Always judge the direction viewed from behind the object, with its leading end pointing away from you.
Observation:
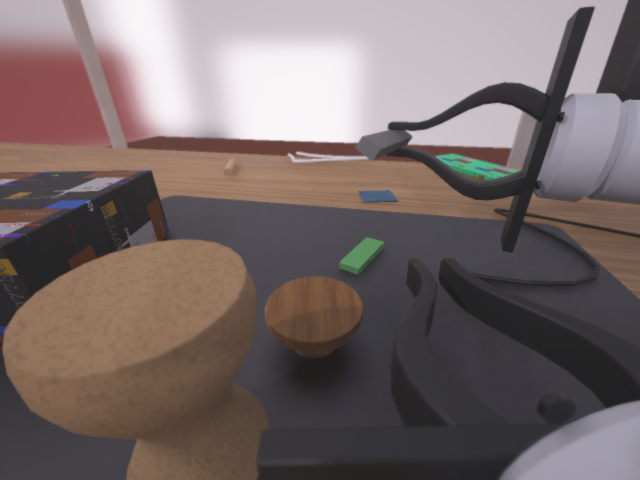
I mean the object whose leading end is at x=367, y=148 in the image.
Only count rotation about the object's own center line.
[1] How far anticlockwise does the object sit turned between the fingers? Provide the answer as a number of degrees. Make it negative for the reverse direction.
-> 31

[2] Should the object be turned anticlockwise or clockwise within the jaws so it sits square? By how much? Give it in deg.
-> 31° clockwise
